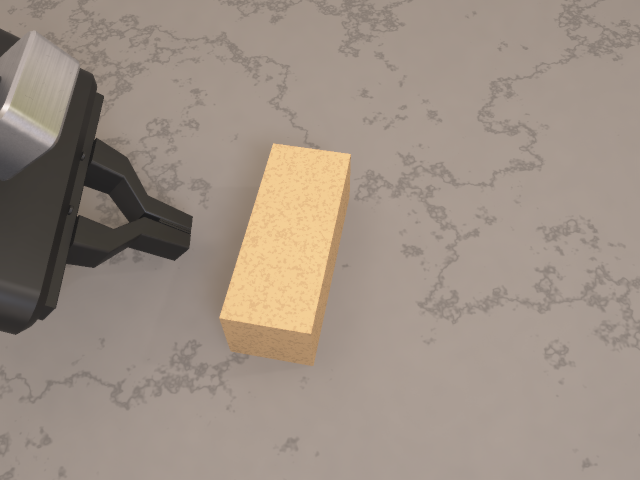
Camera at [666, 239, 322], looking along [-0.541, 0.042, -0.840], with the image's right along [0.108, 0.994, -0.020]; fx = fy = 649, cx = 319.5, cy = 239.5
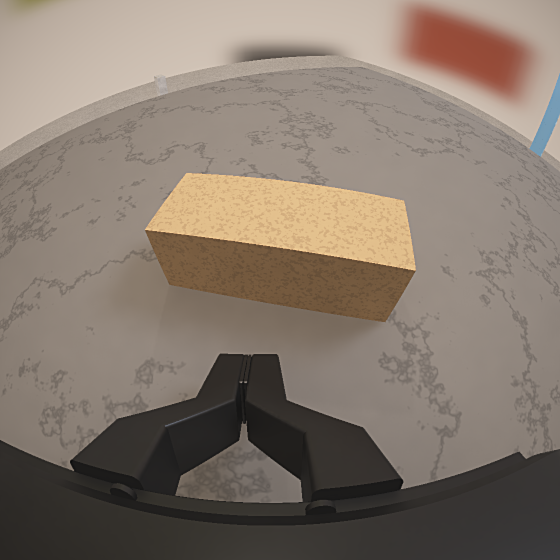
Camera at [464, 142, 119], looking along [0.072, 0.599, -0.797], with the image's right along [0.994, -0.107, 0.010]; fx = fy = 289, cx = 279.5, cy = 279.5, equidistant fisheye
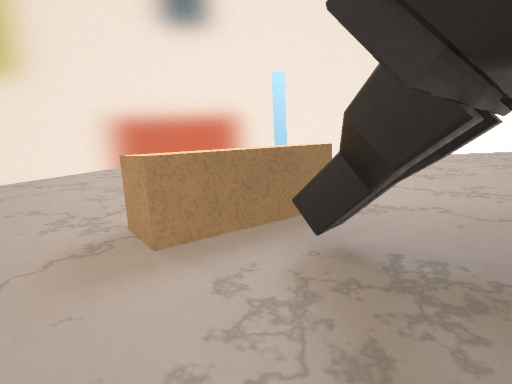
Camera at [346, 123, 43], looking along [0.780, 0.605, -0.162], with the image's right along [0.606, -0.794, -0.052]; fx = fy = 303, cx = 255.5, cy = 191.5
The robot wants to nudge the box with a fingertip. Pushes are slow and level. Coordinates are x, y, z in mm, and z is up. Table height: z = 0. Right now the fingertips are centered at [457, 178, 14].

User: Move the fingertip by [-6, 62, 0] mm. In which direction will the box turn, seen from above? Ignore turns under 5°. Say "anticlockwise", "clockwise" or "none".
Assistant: clockwise
